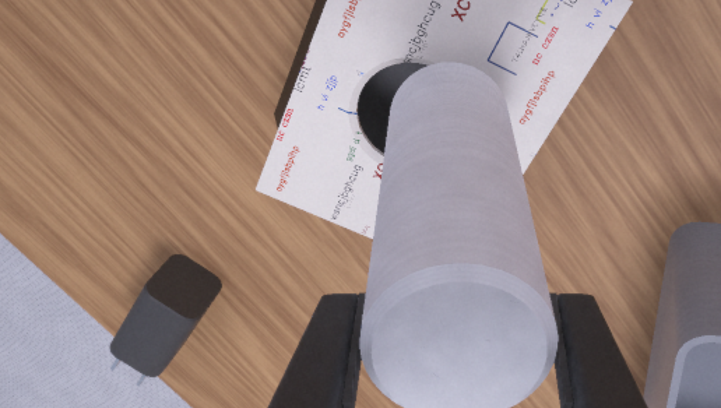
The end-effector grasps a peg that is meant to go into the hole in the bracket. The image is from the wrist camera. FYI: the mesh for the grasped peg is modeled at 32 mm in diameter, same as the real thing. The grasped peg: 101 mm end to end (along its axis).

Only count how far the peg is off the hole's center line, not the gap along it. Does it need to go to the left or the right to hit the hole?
left

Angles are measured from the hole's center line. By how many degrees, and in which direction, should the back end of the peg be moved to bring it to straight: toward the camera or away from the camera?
6°, away from the camera

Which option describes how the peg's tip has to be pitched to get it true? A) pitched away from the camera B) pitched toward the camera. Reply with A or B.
B

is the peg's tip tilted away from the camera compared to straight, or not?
yes

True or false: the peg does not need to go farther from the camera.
False

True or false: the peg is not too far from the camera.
True

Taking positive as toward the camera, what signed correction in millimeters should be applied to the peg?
-7.1 mm

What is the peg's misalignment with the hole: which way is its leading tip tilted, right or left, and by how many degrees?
Left, 4 degrees

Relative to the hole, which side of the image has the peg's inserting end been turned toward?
Left

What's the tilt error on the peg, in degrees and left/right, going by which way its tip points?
4° left
